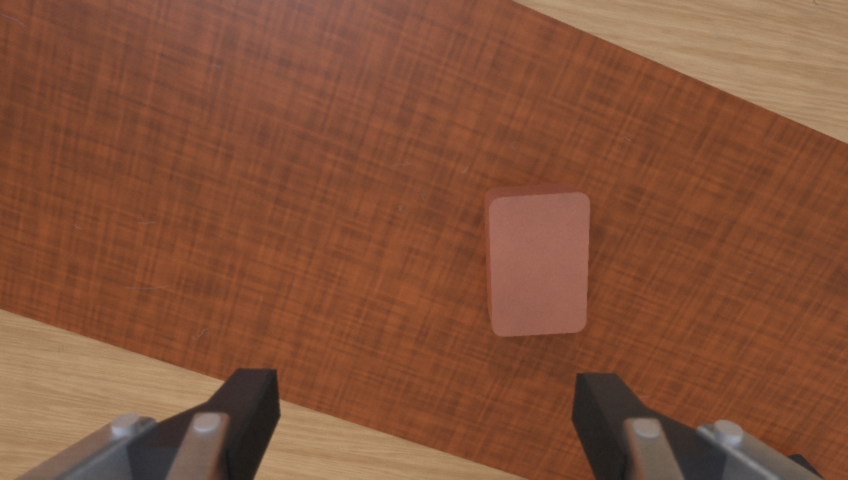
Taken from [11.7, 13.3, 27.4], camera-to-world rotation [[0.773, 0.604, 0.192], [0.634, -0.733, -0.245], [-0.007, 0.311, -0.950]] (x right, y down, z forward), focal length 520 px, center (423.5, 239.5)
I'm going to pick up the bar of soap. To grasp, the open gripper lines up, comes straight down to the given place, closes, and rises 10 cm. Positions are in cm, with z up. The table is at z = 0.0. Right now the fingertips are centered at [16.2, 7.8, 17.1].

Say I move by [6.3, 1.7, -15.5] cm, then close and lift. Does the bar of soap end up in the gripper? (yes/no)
yes
